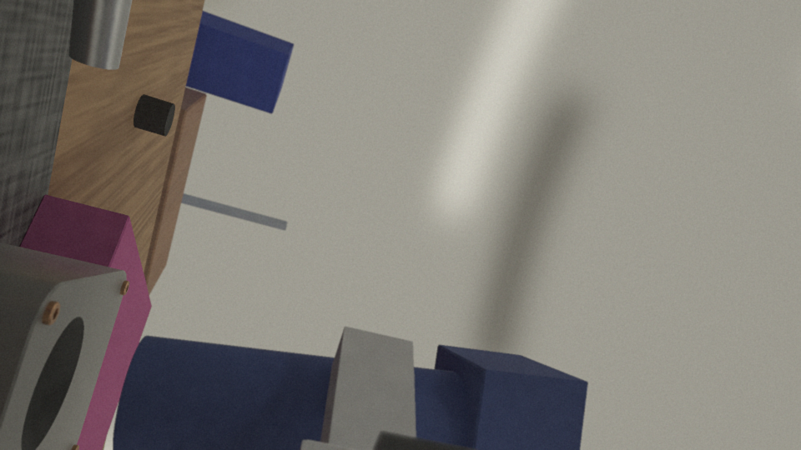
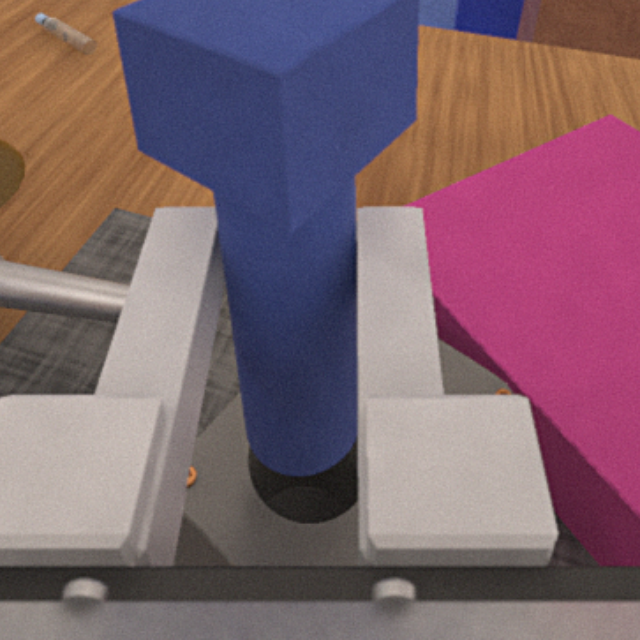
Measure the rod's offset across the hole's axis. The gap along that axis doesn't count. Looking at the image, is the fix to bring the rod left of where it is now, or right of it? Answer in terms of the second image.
The fix is to bring it right.
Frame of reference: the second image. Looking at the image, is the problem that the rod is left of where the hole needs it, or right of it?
It's left of it.
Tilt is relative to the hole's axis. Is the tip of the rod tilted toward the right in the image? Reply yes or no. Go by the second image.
yes
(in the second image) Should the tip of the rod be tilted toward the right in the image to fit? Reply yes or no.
no
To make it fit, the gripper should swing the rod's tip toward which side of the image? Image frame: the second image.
Left
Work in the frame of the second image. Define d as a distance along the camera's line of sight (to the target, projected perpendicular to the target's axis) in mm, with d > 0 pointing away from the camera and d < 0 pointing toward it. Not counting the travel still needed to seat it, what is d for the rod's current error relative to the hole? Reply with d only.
-1.5
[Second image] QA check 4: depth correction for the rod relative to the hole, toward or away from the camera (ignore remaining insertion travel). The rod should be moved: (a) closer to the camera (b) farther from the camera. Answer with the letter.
b
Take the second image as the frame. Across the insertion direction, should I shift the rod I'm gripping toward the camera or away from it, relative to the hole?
I should shift it away from the camera.
